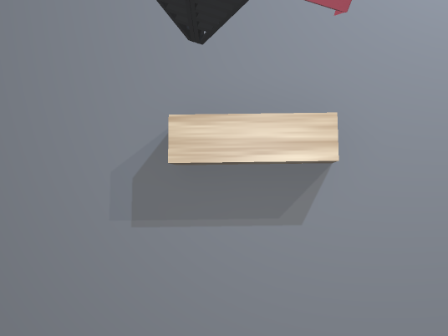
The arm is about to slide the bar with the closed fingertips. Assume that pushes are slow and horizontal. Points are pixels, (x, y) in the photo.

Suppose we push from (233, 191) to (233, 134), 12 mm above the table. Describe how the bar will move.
It slides, and turns clockwise by about 25° (seen from above).

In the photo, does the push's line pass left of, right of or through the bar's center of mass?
Left of it

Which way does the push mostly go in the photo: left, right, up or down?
up
